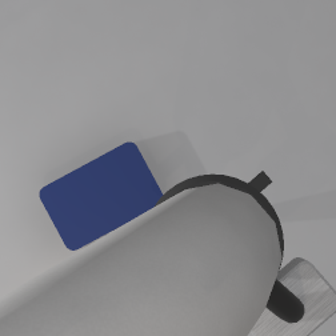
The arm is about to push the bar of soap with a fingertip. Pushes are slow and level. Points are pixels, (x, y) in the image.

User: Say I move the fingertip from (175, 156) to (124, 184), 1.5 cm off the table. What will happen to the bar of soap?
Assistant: It slides along with almost no turn.
